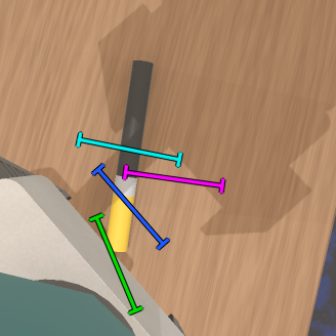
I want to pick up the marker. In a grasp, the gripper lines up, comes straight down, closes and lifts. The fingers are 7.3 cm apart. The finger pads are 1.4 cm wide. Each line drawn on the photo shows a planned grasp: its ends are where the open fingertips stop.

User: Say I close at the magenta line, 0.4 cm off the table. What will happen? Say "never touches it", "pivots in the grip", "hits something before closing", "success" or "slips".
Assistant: hits something before closing
